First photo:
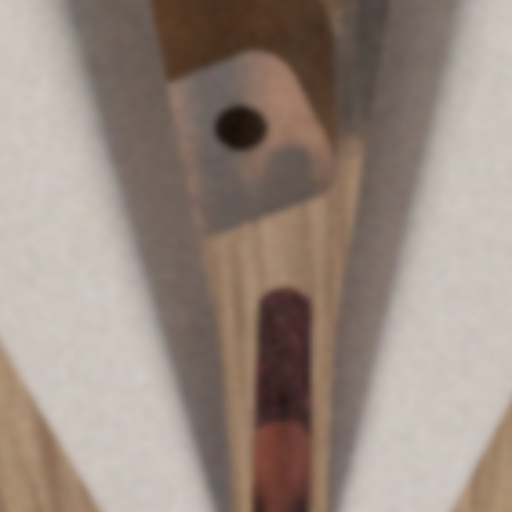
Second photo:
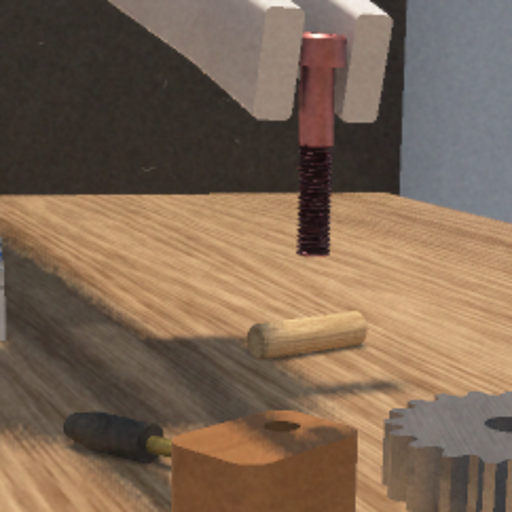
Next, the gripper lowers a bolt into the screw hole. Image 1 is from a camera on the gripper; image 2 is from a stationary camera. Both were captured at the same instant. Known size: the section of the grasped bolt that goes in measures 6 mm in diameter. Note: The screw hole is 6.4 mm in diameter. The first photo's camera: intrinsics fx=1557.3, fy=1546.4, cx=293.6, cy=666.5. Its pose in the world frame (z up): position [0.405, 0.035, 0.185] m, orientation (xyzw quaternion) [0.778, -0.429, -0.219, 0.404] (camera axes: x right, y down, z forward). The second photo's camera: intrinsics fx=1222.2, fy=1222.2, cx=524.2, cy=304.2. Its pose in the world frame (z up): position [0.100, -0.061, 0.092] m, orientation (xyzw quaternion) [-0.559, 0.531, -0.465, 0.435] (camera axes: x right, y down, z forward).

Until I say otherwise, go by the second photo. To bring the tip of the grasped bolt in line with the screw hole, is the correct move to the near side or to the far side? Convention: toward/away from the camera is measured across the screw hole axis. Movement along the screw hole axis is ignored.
Near side

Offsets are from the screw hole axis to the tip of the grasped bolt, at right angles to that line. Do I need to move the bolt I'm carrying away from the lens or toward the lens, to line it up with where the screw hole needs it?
I need to move it toward the lens.

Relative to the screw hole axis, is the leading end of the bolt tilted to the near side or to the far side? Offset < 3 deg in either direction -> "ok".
ok

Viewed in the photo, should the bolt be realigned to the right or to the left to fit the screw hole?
Left

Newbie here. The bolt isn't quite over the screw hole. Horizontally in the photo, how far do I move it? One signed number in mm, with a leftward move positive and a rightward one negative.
+4.7 mm

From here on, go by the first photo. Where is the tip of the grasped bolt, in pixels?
[284, 306]

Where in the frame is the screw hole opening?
[240, 128]

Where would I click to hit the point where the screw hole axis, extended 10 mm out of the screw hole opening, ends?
[239, 182]

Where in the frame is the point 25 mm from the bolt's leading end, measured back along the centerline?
[281, 487]

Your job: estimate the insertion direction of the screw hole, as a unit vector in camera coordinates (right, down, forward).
[-0.01, -0.82, 0.58]

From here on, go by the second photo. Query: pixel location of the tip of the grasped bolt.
[313, 254]

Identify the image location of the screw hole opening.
[281, 426]

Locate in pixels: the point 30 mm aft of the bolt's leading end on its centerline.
[317, 79]

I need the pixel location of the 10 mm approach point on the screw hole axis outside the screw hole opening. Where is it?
[282, 371]

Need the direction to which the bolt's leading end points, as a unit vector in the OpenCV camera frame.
[-0.06, 0.97, 0.22]

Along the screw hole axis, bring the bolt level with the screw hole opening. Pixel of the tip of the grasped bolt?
[308, 423]

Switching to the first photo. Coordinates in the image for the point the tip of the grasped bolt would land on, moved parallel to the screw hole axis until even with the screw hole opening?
[283, 129]

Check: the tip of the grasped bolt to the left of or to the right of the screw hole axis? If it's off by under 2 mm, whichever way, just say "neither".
Right
